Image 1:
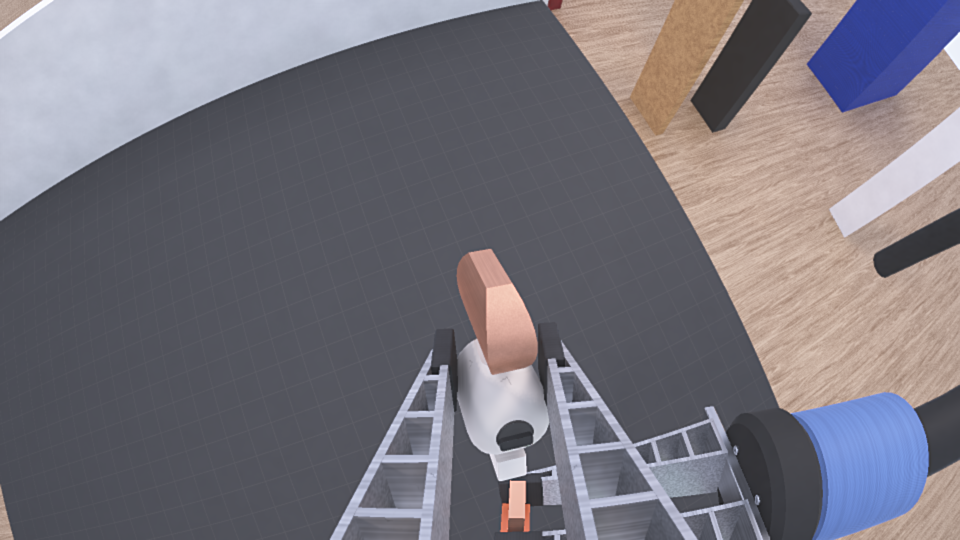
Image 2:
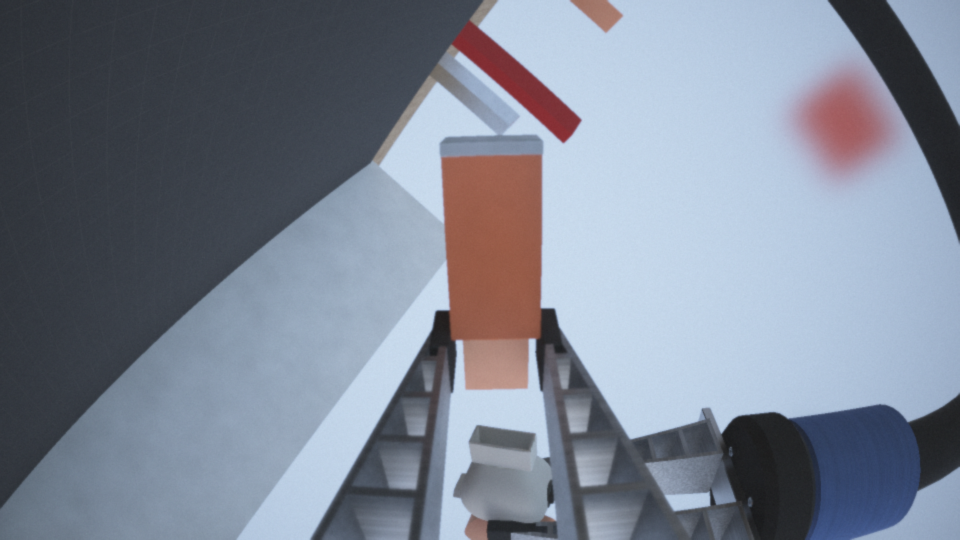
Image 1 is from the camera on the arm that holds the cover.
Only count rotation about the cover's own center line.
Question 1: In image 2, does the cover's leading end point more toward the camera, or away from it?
Toward
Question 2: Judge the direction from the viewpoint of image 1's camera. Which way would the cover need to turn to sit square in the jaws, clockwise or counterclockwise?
Clockwise
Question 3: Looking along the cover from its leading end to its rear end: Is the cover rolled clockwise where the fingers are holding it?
Yes
